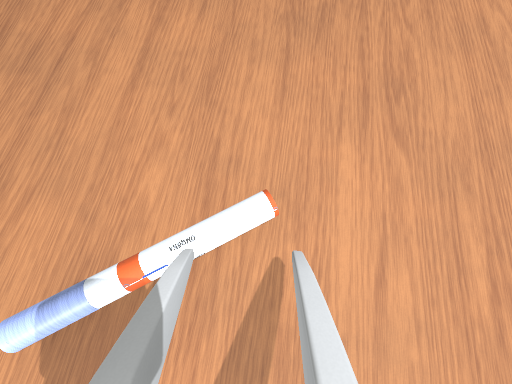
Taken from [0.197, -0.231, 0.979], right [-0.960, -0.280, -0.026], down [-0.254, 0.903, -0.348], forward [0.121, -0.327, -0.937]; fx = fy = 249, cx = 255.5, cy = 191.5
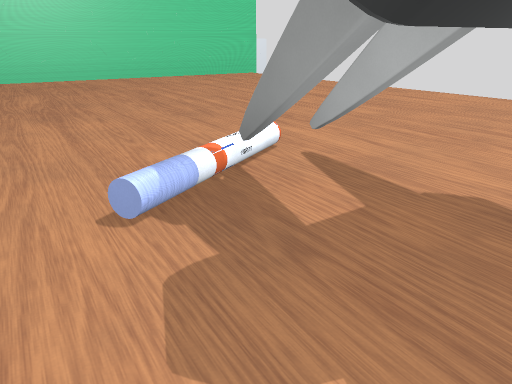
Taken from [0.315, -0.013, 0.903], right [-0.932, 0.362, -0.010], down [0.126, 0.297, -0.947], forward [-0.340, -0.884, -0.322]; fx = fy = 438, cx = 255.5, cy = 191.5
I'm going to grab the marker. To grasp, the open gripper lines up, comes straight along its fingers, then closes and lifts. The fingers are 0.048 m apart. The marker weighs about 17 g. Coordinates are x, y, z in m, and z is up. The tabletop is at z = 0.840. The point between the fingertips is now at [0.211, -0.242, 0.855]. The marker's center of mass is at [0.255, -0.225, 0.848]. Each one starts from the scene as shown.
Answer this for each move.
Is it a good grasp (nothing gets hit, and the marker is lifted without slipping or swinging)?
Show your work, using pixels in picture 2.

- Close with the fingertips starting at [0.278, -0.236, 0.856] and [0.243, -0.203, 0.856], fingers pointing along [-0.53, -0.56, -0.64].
Open fingertips: [165, 140] and [252, 147]
Their height above the table: 0.016 m
Way in: clear.
The fingers overlap it by 0.002 m from their tips.
They meet a corner or a slope.
That's too steep for friction to hold.
Answer: No

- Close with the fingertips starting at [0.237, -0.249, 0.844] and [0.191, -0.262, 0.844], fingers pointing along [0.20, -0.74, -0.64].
Open fingertips: [233, 152] and [295, 141]
Their height above the table: 0.004 m
Way in: a finger hits the marker at [242, 140].
Answer: No

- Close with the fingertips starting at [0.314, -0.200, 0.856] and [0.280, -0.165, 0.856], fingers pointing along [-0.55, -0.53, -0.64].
Open fingertips: [94, 166] and [194, 179]
Their height above the table: 0.016 m
Way in: clear.
The fingers overlap it by 0.003 m from their tips.
They meet a corner or a slope.
That's too steep for friction to hold.
Answer: No
